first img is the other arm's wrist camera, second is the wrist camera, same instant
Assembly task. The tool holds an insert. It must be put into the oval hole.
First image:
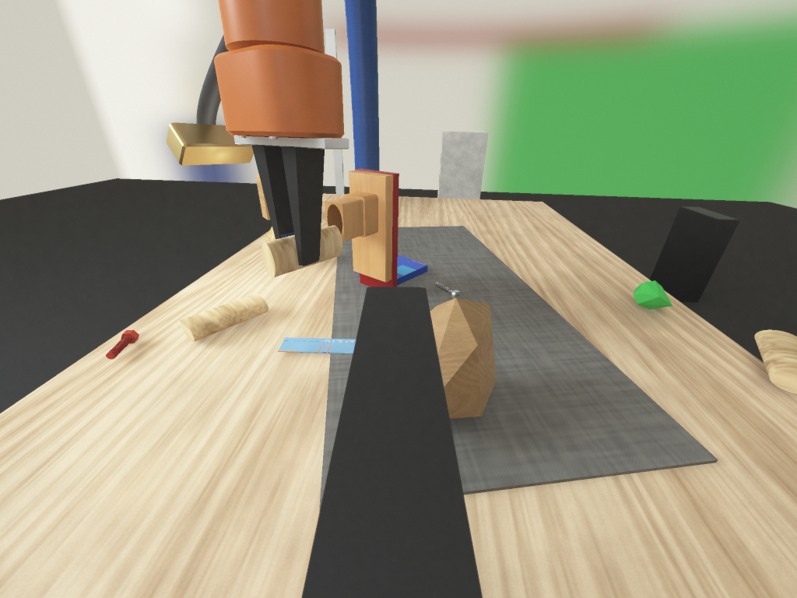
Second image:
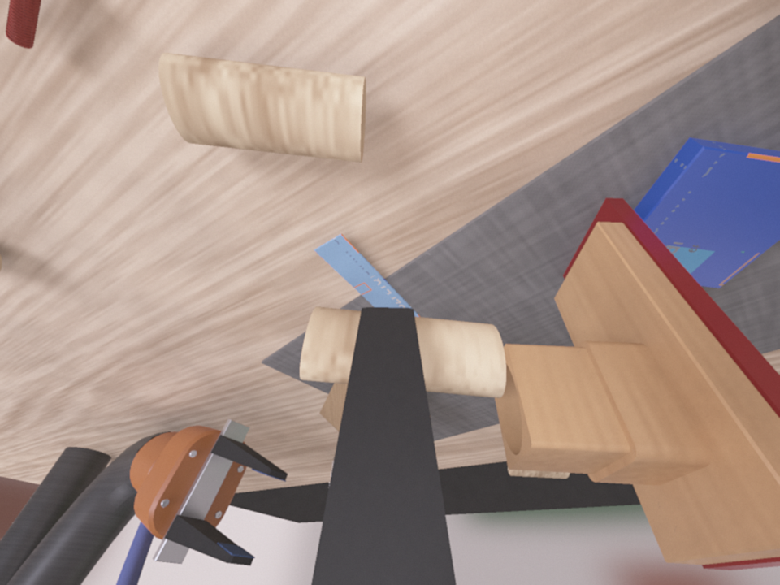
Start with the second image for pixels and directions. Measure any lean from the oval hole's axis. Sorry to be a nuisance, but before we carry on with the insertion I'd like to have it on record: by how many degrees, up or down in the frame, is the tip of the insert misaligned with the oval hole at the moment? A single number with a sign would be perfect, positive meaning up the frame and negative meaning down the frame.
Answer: -2.5°
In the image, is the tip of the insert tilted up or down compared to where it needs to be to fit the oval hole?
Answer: down
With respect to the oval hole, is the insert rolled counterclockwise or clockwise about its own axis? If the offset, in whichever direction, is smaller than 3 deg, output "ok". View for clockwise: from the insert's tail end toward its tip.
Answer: ok
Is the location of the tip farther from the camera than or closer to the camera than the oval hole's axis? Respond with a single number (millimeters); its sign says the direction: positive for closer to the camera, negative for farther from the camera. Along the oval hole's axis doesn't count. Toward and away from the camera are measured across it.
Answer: -9.0
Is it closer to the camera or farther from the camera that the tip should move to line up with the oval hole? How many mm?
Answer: 9.0 mm closer
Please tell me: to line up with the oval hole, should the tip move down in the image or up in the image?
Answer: down
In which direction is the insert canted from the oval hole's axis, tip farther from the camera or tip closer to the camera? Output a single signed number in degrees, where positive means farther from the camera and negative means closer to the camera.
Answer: 4.4
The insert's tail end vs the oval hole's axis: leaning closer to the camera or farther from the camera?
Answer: closer
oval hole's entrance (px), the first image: (334, 221)
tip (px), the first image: (336, 241)
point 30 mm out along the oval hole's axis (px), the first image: (306, 229)
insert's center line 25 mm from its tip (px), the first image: (311, 248)
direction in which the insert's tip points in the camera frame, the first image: [0.67, -0.34, 0.66]
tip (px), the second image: (493, 358)
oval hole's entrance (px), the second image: (507, 404)
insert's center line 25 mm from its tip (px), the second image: (421, 351)
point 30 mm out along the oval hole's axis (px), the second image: (409, 399)
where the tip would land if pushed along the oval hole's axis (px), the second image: (496, 359)
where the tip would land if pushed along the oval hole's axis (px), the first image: (336, 240)
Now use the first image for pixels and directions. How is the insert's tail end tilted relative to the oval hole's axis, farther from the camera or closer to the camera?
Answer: farther
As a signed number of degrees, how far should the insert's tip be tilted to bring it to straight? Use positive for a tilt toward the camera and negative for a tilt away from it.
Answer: -4.7°
